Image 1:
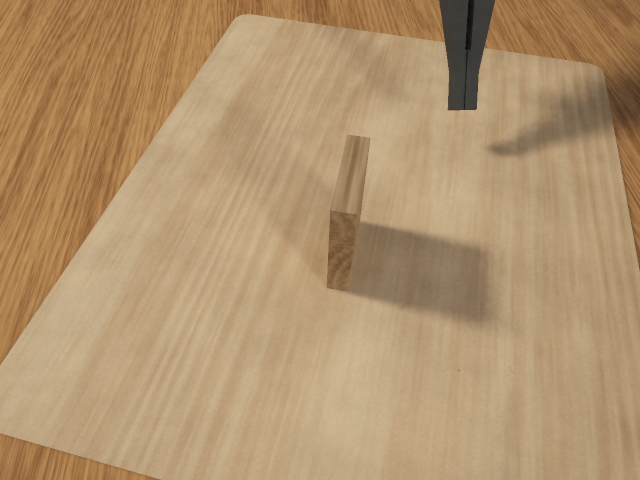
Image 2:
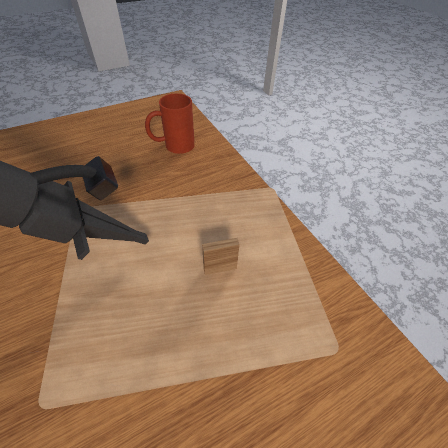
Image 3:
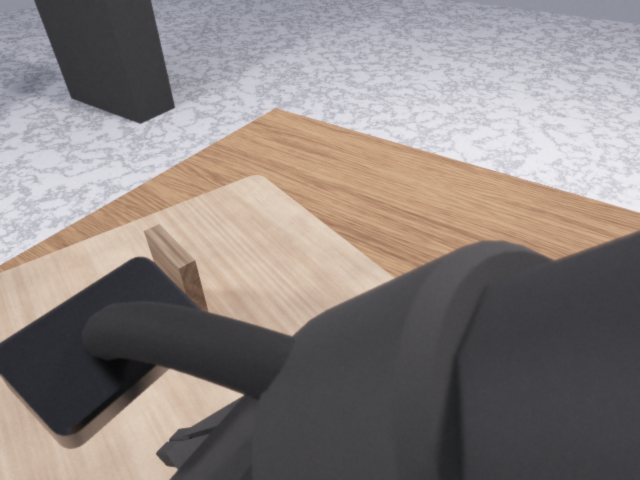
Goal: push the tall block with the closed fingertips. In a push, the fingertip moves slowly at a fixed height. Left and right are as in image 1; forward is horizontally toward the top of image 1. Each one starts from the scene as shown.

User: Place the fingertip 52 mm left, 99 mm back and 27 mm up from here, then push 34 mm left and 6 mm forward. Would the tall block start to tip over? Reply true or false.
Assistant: true

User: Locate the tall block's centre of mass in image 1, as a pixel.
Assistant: (347, 216)

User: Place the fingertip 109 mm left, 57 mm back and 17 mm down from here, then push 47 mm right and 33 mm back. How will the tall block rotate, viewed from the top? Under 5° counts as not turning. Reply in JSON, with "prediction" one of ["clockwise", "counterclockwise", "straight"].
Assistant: {"prediction": "clockwise"}

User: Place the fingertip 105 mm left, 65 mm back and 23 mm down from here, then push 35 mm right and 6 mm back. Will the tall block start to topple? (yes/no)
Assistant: no

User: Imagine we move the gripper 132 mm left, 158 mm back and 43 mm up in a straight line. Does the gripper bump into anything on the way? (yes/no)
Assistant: yes

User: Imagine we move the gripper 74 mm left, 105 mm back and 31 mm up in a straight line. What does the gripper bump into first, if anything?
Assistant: The tall block
